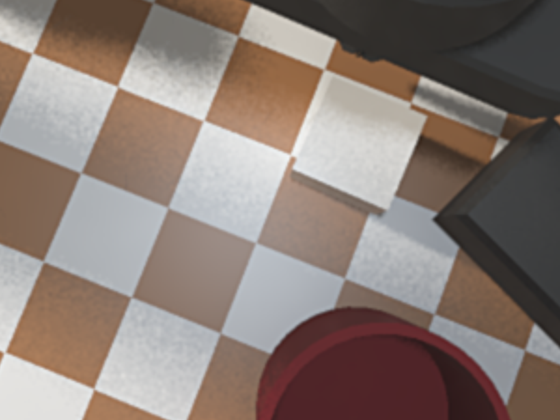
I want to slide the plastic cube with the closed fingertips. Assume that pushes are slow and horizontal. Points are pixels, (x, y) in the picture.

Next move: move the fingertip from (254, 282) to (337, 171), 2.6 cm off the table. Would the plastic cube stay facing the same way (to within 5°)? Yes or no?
Yes
